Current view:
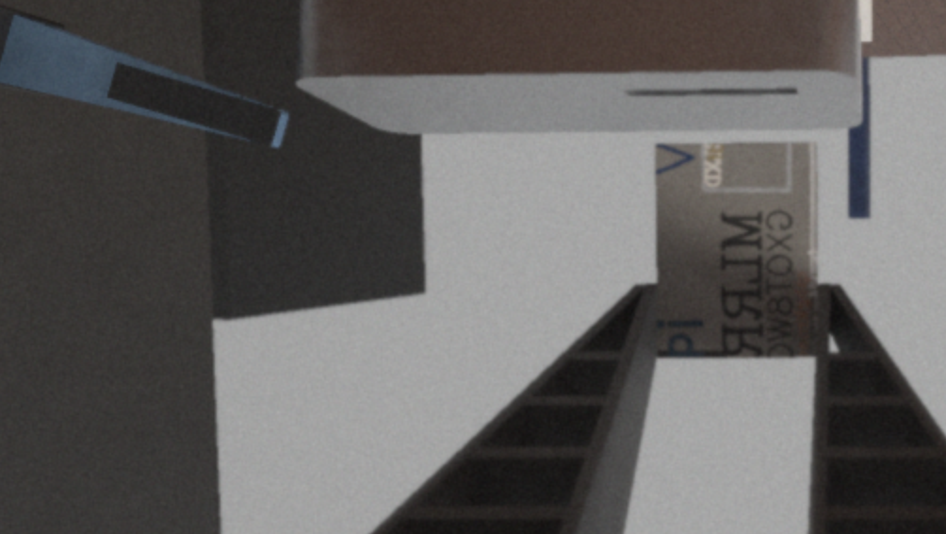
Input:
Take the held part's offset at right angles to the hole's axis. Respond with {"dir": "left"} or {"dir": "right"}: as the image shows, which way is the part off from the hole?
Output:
{"dir": "right"}

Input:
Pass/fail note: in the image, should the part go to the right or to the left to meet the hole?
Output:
To the left

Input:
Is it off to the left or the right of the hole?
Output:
right

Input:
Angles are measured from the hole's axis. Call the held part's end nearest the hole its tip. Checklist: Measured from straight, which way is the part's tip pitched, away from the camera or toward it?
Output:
The tip is pitched 8° toward the camera.

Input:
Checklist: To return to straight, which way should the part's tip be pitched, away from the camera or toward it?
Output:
The tip should be pitched 8° away from the camera.

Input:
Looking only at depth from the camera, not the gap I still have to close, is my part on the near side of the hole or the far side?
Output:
It's on the far side.

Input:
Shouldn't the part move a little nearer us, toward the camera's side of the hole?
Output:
Yes
